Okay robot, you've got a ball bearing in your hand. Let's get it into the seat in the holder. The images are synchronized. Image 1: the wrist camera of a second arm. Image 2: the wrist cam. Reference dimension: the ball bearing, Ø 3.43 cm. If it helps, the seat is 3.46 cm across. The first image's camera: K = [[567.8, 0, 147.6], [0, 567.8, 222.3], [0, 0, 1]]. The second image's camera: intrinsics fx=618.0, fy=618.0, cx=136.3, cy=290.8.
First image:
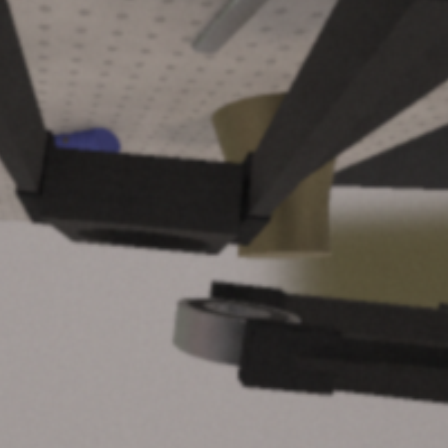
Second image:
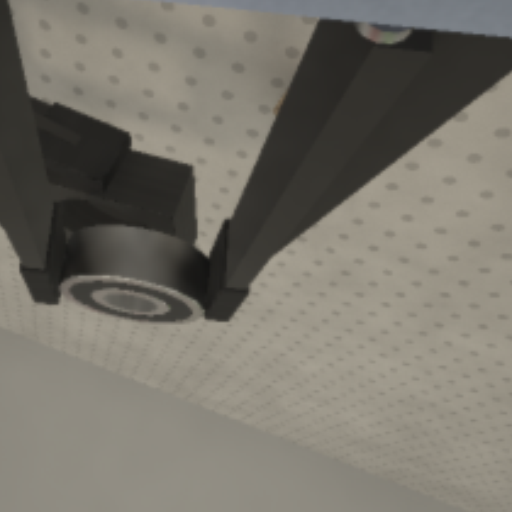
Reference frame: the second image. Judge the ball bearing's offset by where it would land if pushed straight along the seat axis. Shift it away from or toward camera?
Away
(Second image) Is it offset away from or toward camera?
Toward
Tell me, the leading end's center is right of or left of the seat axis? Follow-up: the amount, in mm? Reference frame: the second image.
right, 9.9 mm
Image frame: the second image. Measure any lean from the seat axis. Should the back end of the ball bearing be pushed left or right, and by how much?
Left, 10.3°
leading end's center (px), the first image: (237, 309)
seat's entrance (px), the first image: (143, 240)
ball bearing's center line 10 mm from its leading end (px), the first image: (233, 344)
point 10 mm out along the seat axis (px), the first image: (140, 279)
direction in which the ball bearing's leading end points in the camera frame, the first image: [0.12, -0.99, -0.03]
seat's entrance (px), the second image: (108, 231)
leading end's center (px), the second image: (139, 256)
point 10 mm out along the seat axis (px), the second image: (96, 261)
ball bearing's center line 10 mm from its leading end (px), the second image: (131, 295)
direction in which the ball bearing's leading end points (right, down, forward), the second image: [0.18, -0.94, 0.29]
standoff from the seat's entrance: 15.0 mm
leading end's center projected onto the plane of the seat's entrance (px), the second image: (160, 202)
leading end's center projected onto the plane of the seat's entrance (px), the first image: (241, 257)
